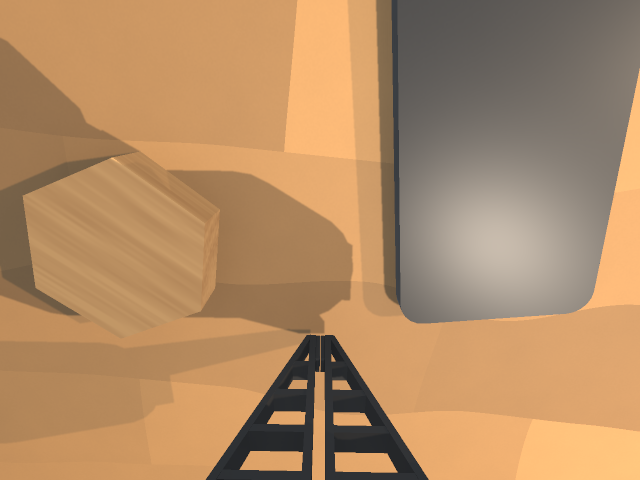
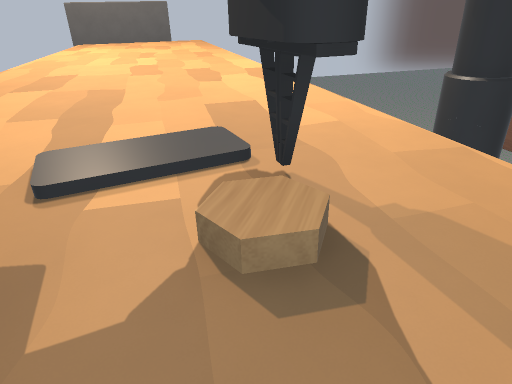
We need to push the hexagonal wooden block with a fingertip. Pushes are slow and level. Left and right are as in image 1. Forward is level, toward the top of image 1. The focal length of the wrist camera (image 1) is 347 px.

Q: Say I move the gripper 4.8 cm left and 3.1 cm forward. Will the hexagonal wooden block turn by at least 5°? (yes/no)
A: no

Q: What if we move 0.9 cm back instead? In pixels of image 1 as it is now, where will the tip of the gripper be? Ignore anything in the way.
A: (320, 360)
